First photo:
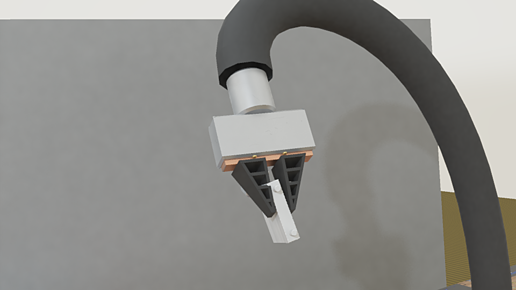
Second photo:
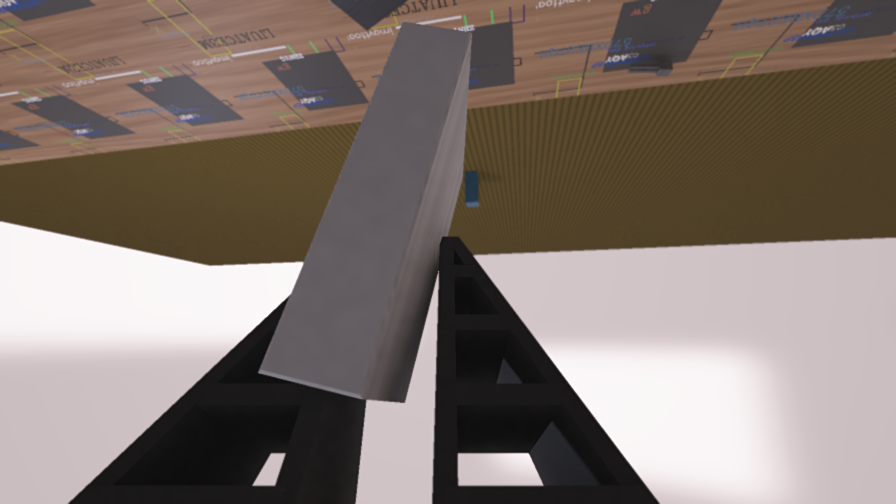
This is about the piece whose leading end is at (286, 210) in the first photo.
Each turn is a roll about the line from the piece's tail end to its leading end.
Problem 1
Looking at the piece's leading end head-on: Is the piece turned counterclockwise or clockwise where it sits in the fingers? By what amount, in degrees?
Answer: Counterclockwise, 13°
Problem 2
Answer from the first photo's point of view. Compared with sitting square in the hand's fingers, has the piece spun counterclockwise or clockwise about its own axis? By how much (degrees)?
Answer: Counterclockwise, 13°
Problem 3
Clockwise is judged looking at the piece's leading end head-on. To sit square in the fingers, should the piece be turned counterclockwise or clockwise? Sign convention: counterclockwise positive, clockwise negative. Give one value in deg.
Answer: -13
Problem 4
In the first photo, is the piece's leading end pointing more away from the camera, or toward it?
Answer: Toward
